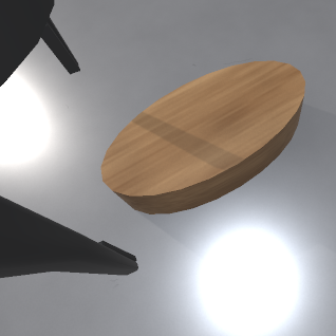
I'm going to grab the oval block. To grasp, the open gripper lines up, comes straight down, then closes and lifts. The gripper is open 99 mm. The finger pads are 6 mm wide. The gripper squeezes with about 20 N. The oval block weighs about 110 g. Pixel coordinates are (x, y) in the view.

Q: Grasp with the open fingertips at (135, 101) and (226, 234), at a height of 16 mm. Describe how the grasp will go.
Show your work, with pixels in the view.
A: Way in: clear.
The fingers overlap it by 17 mm from their tips.
Width at the pads: 52 mm
Once gripped, the pads press on it about 10° from head-on.
Weight: about 110 g
Center of mass: (212, 136), 24 mm horizontally from the middle of where it's gripped
The pads can hold that.
Answer: It's held firmly, and lifts cleanly.
